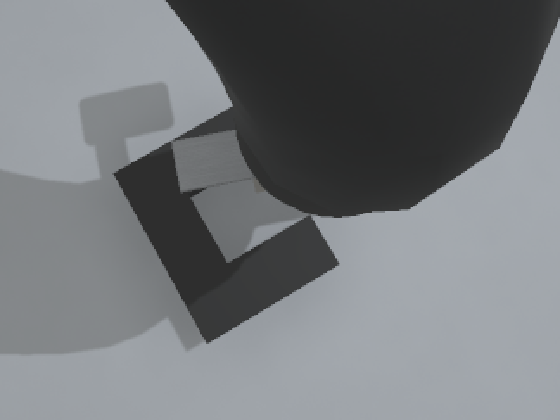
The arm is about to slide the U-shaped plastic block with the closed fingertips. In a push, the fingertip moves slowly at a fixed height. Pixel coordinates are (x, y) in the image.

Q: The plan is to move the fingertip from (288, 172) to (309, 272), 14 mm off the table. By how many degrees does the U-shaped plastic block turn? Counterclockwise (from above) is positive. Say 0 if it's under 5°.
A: -29

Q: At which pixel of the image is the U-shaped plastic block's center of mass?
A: (216, 224)

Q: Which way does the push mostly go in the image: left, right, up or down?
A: down
